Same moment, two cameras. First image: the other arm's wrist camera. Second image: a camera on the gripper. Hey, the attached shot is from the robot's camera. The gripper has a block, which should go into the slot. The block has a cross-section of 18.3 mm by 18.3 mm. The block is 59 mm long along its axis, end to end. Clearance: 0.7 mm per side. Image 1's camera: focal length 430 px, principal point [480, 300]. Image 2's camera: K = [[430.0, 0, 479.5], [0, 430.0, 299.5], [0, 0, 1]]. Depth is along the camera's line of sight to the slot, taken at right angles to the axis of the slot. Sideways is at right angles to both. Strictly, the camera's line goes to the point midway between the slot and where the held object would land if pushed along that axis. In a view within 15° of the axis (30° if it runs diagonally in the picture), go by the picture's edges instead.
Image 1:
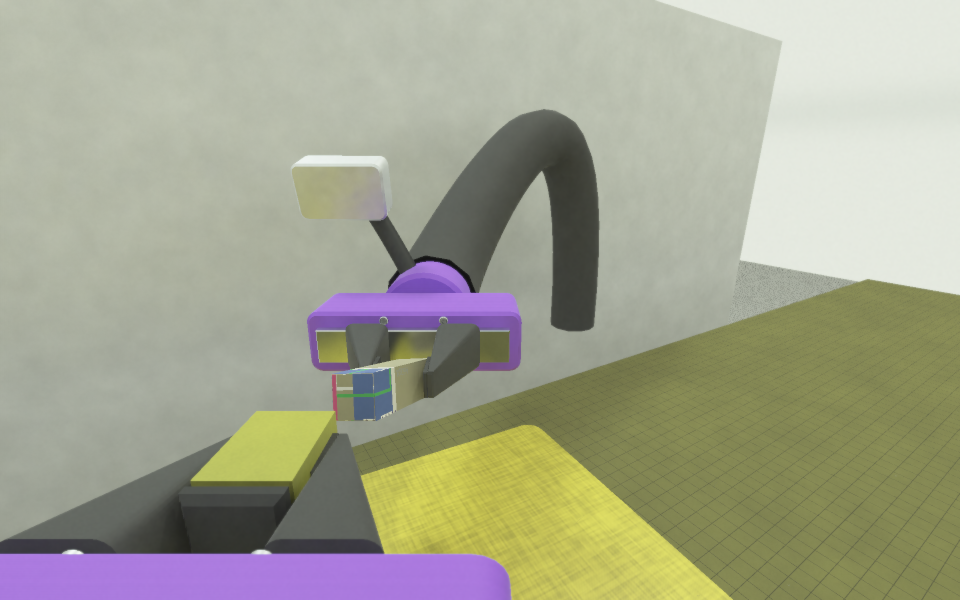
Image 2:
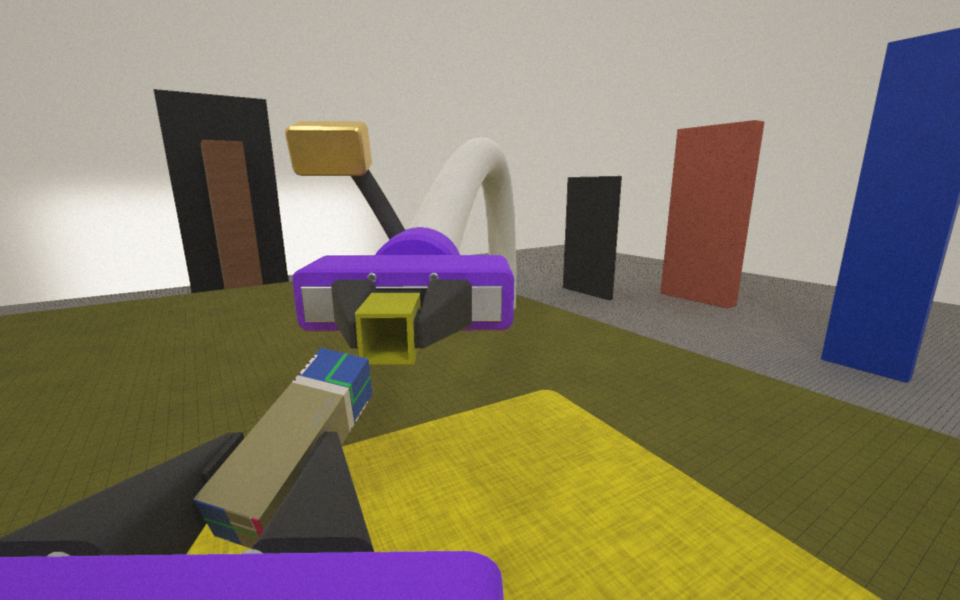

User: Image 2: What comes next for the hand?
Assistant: Swing the block's back end 4 degrees right and 23 degrees toward the camera, pivoting on its tip. Roll it 6 degrees counterclockwise, as seen from its back end. Shift the block 6.3 mm right and 4.3 mm toward the camera. Then guide it straight in.
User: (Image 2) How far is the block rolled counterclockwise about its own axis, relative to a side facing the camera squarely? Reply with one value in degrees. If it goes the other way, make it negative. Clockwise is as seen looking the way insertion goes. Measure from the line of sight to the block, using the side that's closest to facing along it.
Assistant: 30
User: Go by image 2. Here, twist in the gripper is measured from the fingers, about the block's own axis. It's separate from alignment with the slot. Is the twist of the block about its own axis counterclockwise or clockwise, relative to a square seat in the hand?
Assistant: clockwise
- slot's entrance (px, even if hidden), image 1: [301, 444]
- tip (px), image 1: [352, 397]
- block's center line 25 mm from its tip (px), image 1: [383, 386]
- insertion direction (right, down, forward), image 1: [0.00, 0.28, -0.96]
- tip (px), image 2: [347, 371]
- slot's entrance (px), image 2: [384, 339]
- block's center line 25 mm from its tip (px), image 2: [309, 424]
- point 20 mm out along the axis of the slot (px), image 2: [374, 358]
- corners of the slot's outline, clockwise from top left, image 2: [360, 317], [406, 317], [408, 360], [363, 360]
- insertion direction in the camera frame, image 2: [-0.02, -0.28, 0.96]
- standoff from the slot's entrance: 30.6 mm
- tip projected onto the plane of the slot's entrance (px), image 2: [367, 340]
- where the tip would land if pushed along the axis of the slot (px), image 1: [325, 445]
